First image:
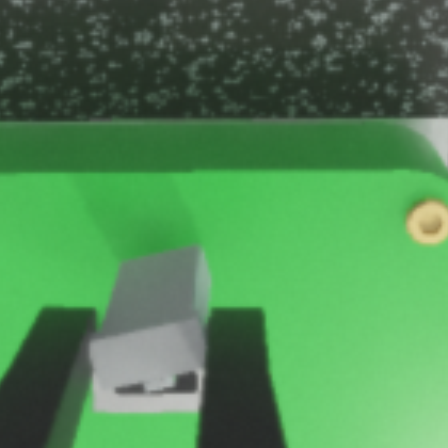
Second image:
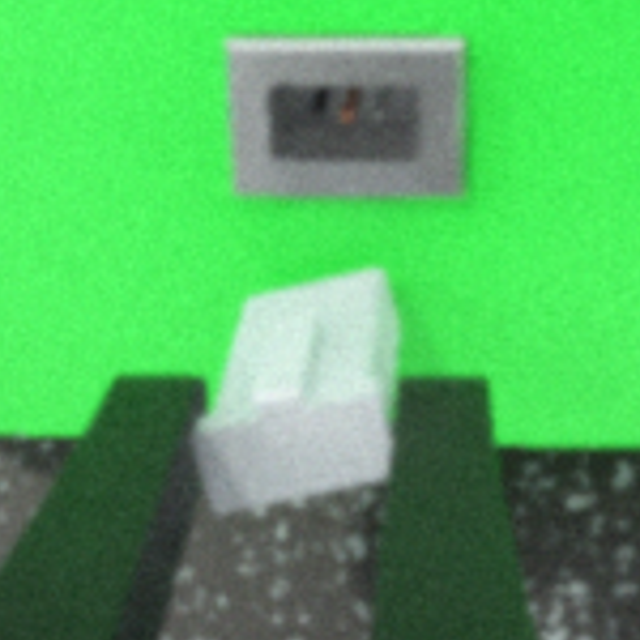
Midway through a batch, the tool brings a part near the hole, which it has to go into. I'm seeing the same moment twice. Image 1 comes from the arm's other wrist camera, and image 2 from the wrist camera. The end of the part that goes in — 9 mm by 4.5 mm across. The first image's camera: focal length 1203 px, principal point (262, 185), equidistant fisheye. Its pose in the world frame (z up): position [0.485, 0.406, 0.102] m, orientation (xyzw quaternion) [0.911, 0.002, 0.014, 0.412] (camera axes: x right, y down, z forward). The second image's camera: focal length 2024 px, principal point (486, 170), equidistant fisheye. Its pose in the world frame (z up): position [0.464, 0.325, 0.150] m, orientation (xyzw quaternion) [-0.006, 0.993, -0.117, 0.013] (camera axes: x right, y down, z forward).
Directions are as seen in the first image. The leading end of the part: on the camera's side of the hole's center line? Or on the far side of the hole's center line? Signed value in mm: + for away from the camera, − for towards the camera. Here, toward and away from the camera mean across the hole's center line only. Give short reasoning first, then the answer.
The first image: tip at (165, 271), hole at (154, 374)
The second image: tip at (323, 313), hole at (344, 123)
Let g be the gap along the axis, d the offset away from the first image's camera, and s the offset to the right in the first image
s ≈ -0.2 mm
In the first image it looks -11.0 mm out along the axis: 0.45 g + 0.89 d = -11.0
In the second image it looks 11.8 mm out along the axis: 0.3 g - 0.94 d + 0.18 s = 11.8
Solving: g = 0.3 mm, d = -12.5 mm
=> -12.5

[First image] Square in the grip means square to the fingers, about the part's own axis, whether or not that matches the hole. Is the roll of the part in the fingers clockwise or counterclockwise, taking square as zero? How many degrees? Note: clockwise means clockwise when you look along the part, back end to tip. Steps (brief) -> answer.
Across its tip, its midline runs from (125, 280) to (206, 261)
Square in the fingers, that would run from (123, 270) to (208, 271)
So it's rolled about 14° counterclockwise
=> Counterclockwise, 14°

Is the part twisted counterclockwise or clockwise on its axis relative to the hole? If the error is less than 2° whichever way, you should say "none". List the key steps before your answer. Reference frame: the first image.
Across its tip, its midline runs from (125, 280) to (206, 261)
Matched to the hole, that would run from (123, 270) to (208, 271)
So it's rolled about 14° counterclockwise
=> Counterclockwise

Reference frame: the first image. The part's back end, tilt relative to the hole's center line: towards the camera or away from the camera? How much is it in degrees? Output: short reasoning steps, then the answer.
If it were straight, the part would be seen about 22° from end-on
It's seen about 22° from end-on
Its back end leans 22 - 22 = 0°
=> 0°

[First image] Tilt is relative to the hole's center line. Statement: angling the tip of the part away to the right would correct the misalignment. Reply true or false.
false

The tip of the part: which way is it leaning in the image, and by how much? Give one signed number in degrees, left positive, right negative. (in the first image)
-2°
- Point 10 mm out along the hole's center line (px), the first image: (149, 418)
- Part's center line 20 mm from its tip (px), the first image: (149, 352)
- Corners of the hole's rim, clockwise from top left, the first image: (111, 354), (197, 354), (198, 394), (113, 394)
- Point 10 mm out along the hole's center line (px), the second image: (327, 172)
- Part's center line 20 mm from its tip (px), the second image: (295, 450)
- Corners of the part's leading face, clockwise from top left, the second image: (245, 297), (383, 265), (401, 330), (265, 361)
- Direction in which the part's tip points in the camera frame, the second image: [0.00, -0.30, 0.95]
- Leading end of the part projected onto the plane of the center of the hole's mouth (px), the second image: (323, 312)
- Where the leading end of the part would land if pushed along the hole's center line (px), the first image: (165, 270)

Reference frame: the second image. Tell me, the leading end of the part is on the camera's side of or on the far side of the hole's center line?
Far side

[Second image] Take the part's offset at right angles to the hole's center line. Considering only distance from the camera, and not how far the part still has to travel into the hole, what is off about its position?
It is too far from the camera
